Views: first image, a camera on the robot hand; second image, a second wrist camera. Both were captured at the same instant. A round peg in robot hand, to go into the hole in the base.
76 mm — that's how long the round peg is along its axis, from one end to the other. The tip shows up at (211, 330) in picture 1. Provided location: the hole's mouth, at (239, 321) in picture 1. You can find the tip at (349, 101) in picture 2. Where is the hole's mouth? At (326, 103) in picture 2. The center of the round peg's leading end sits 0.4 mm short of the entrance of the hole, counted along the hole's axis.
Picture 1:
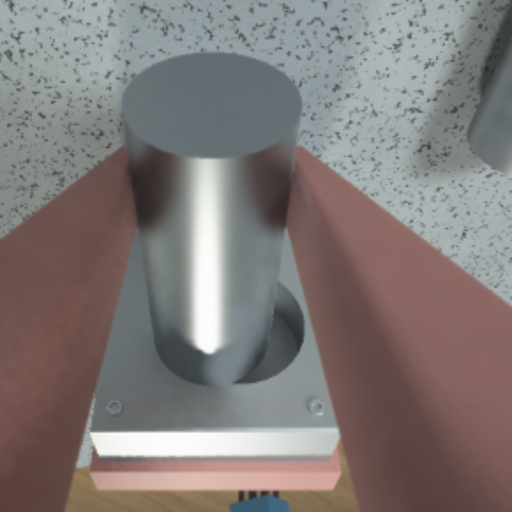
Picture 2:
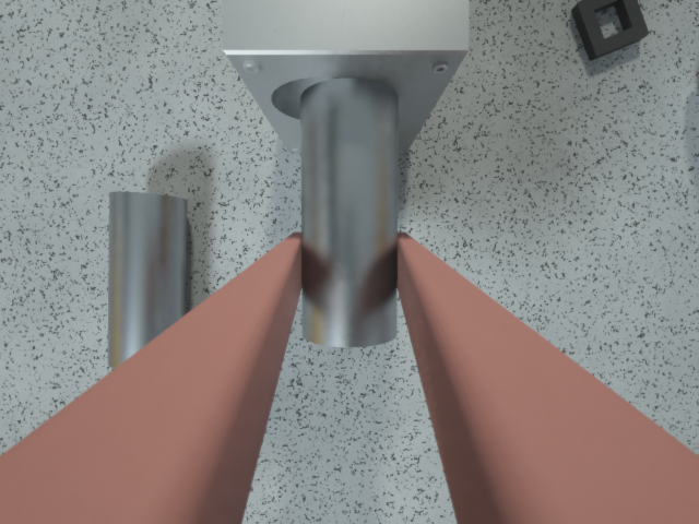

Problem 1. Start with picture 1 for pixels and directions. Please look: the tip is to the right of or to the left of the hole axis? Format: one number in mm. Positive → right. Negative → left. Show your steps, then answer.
Tip at (211, 330), hole at (239, 321)
Gap along the axis ≈ 0.4 mm
Pushed straight in, it lands at (211, 331)
Its miss has a component of 27.2 px left
Scale that way ≈ 3.66 px/mm
Offset = 27.2 / 3.66 = 7.4 mm
=> -7.4

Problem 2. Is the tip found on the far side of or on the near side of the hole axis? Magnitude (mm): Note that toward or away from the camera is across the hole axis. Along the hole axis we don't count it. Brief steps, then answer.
Picture 1: tip at (211, 330), hole at (239, 321)
Picture 2: tip at (349, 101), hole at (326, 103)
Let g be the gap along the axis, d the offset away from picture 1's camera, and s the offset to the right in picture 1
s ≈ -7.4 mm
In picture 1 it looks -3.0 mm out along the axis: 0.52 g + 0.85 d + 0.04 s = -3.0
In picture 2 it looks -1.0 mm out along the axis: 0.93 g + 0.38 d + 0.01 s = -1.0
Solving: g = 0.4 mm, d = -3.4 mm
=> near side, 3.4 mm

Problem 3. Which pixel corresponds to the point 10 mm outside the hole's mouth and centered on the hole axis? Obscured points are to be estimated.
(240, 301)

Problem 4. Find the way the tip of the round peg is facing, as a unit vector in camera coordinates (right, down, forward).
[0.00, 0.71, 0.71]

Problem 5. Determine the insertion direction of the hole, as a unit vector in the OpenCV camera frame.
[0.00, 0.69, 0.72]

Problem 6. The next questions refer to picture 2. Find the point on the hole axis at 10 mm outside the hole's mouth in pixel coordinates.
(326, 134)

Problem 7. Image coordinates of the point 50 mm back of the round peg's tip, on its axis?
(349, 255)

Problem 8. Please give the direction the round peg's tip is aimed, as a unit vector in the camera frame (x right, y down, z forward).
[0.00, -1.00, -0.06]

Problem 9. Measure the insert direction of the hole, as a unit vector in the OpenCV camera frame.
[0.00, -1.00, -0.04]

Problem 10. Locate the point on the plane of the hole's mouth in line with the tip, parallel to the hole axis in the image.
(349, 99)
